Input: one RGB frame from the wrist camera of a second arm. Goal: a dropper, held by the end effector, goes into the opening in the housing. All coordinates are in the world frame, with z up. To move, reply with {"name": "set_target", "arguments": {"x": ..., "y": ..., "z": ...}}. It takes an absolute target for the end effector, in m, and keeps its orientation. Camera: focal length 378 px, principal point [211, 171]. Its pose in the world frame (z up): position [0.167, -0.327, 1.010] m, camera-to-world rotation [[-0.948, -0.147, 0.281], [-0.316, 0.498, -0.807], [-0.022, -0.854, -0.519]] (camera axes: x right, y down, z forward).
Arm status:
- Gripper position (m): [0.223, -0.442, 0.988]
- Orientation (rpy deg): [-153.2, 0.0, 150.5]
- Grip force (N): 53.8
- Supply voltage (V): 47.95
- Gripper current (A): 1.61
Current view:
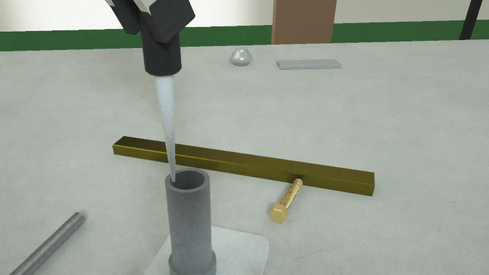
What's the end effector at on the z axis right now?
0.988 m
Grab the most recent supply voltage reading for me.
47.95 V
